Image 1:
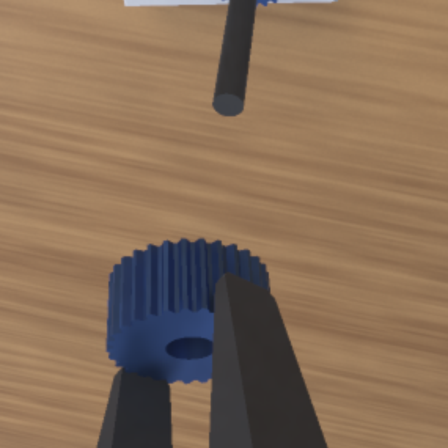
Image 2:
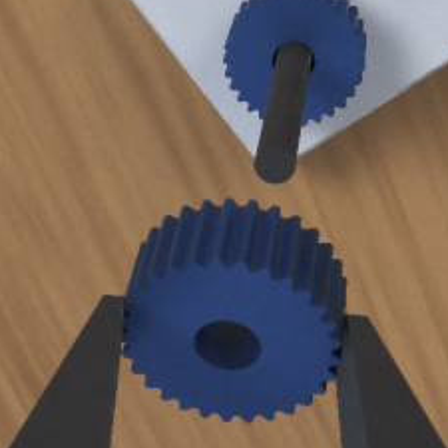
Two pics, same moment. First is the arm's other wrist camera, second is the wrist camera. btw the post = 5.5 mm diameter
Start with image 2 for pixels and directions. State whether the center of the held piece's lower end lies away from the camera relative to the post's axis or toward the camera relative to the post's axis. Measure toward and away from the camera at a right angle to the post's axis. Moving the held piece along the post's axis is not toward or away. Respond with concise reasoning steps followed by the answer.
Image 2: leading end at (239, 282), post at (274, 165)
Image 1: leading end at (188, 279), post at (228, 105)
Let g be the gap along the axis, d the offset away from image 2's camera, and s the offset to the right in image 2
s ≈ -1.5 mm
In image 2 it looks 13.0 mm out along the axis: 0.41 g + 0.91 d + 0.01 s = 13.0
In image 1 it looks 25.1 mm out along the axis: 0.71 g + 0.39 d - 0.59 s = 25.1
Solving: g = 34.9 mm, d = -1.4 mm
Final answer: toward
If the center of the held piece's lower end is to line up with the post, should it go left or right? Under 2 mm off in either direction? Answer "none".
none
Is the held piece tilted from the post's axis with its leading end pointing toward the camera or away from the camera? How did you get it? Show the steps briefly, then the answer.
Leading end at (239, 282)
10 mm back along its center line: (227, 347)
If it were straight, that would be at (229, 331)
The difference has a component of 17.1 px away from the camera
At about 8.38 px/mm, that's 17.1 / 8.38 = 2.0 mm
Its back end leans asin(2.0 / 10) = 12° that way, so its leading end points toward the camera
Final answer: toward
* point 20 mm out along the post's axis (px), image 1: (214, 197)
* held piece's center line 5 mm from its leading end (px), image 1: (189, 314)
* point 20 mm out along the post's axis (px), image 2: (262, 234)
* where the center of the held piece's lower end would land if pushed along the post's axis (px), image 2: (265, 153)
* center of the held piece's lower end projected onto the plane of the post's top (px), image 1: (216, 105)
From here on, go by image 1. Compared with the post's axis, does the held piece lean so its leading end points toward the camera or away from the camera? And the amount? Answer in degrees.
toward, 6°
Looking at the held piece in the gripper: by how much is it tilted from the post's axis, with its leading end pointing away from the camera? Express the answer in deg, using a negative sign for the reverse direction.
-6
